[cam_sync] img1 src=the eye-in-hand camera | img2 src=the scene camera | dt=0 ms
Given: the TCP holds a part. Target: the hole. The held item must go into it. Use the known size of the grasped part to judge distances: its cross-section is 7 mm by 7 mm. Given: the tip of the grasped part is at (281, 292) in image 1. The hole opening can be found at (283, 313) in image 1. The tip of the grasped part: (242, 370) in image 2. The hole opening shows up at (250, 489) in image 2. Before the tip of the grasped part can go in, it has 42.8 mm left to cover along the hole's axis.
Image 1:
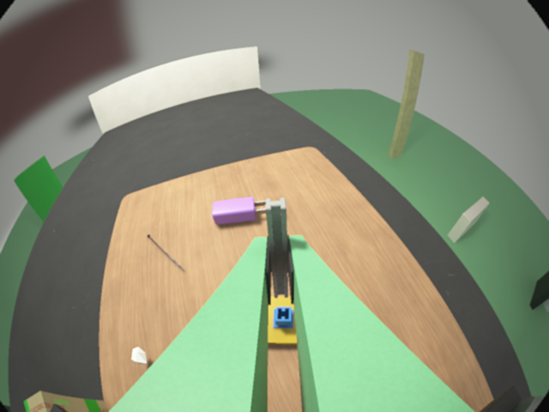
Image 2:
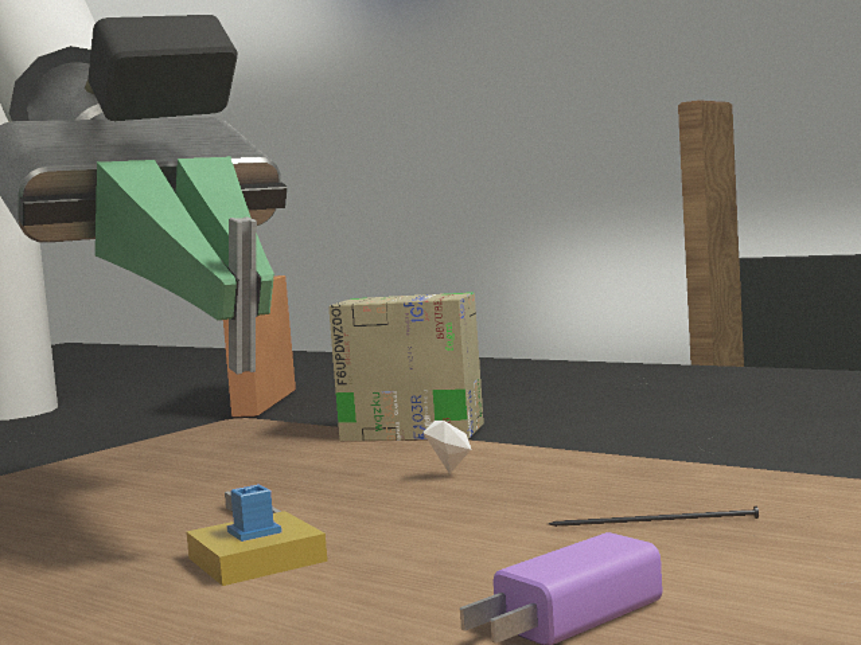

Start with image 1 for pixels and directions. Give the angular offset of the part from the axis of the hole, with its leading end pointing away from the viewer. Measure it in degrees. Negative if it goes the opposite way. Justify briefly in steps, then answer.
Leading end at (281, 292)
50 mm back along its center line: (276, 213)
If it were straight, that would be at (278, 235)
The difference has a component of 23.8 px away from the viewer
At about 2.24 px/mm, that's 23.8 / 2.24 = 10.6 mm
Its upper end leans asin(10.6 / 50) = 12° that way, so its leading end points toward the viewer
Final answer: -12
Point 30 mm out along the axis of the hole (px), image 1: (283, 300)
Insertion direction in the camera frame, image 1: [0.05, 0.70, 0.71]
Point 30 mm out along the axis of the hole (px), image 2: (242, 407)
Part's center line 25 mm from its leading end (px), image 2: (242, 302)
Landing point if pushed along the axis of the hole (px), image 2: (253, 489)
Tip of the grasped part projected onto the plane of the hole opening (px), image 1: (281, 314)

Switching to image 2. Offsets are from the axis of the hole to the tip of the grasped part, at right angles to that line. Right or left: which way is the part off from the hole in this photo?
It's off to the right.

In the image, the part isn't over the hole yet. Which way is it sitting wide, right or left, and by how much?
Right, 1.0 mm
